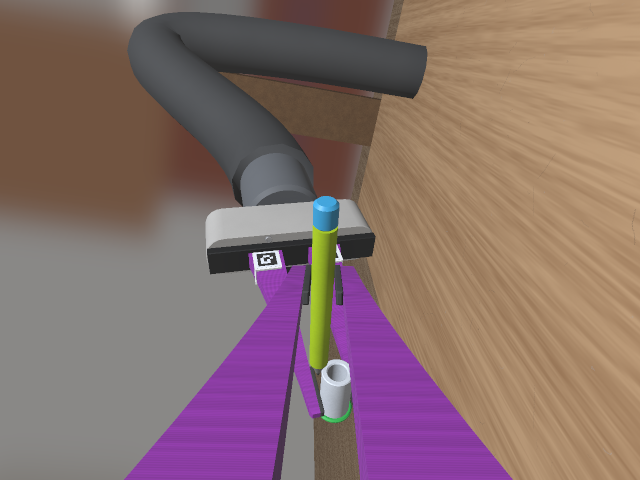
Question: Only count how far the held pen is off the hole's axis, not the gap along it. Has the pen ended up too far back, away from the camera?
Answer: No
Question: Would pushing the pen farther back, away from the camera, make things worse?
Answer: No
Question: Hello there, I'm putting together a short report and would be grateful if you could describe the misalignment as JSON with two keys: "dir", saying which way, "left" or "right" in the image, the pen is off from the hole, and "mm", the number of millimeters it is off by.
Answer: {"dir": "left", "mm": 8.6}
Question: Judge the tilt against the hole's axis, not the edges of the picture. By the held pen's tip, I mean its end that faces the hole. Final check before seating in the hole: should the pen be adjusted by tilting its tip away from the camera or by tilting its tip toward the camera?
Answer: It should be adjusted by tilting its tip 4° toward the camera.
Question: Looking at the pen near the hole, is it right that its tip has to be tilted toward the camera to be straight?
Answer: Yes
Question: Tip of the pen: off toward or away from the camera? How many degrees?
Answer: Away, 4°
